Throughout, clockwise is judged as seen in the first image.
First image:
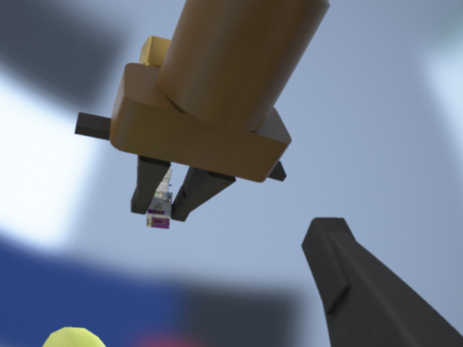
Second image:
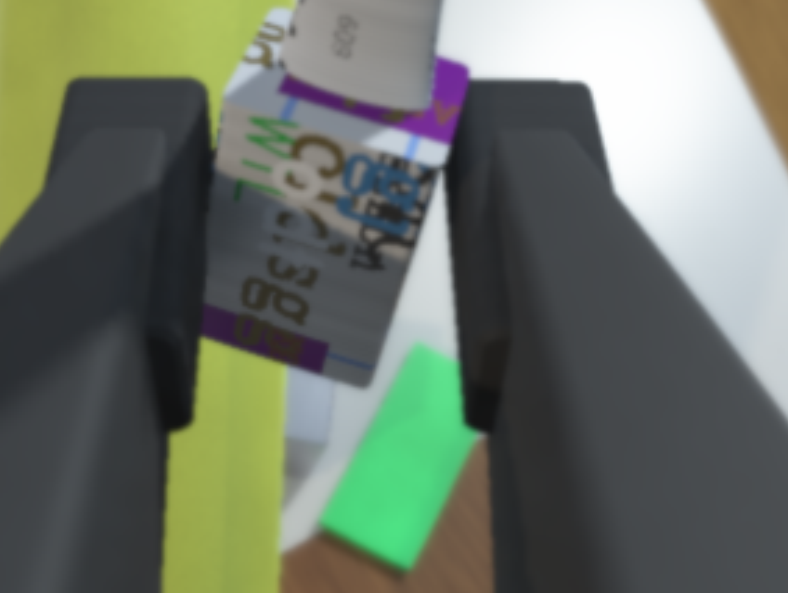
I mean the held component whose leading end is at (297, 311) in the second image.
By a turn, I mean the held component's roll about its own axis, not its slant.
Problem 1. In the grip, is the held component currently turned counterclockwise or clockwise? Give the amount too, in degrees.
Counterclockwise, 15°
